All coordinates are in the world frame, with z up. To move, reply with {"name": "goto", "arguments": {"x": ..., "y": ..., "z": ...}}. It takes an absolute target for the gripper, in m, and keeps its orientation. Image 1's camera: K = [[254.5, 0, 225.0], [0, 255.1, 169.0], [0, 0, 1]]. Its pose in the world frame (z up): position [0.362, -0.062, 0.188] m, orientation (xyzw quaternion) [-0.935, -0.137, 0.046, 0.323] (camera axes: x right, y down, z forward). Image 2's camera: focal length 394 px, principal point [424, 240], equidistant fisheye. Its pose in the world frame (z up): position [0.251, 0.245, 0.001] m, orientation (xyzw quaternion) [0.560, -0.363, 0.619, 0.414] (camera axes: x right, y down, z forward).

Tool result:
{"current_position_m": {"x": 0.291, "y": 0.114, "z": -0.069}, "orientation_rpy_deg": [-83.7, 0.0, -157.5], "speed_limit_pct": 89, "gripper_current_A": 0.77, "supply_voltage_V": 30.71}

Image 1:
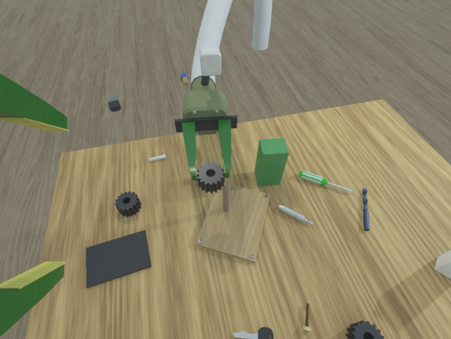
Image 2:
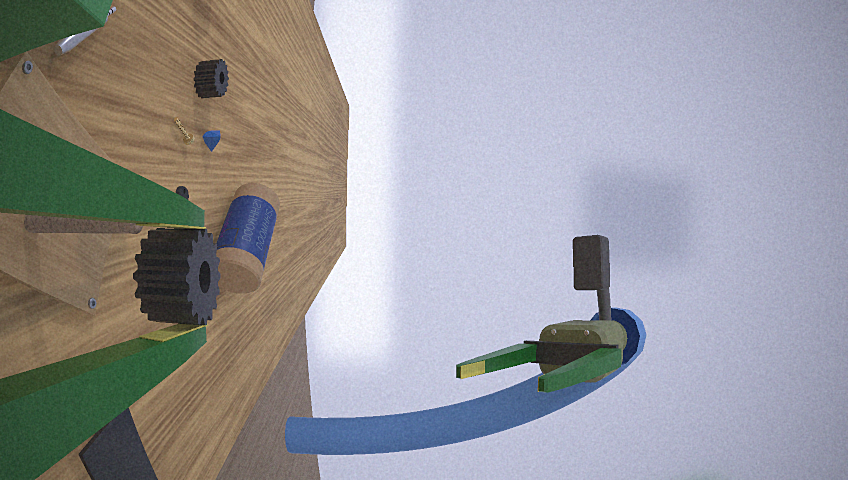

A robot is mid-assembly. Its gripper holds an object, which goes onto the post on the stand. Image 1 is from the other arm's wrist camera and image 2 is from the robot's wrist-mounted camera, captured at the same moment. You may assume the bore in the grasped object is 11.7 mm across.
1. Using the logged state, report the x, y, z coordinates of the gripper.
{"x": 0.291, "y": 0.114, "z": -0.069}
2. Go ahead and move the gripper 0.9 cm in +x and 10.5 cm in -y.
{"name": "goto", "arguments": {"x": 0.300, "y": 0.009, "z": -0.069}}
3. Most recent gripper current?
0.77 A
